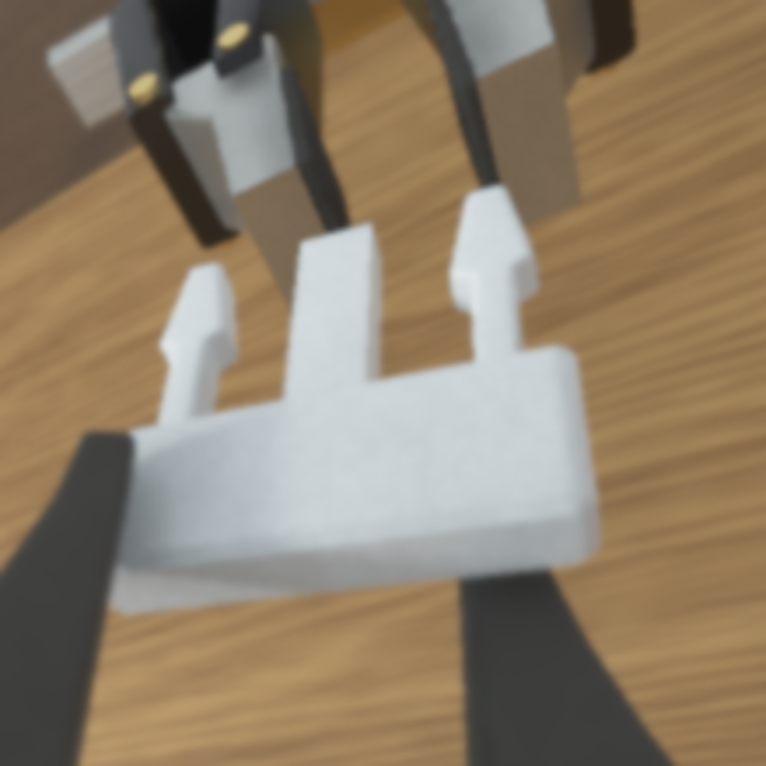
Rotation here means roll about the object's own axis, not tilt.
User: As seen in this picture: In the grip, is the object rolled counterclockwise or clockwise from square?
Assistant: counterclockwise

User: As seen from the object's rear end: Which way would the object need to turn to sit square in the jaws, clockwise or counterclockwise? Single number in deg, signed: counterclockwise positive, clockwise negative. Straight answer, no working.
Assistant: -25
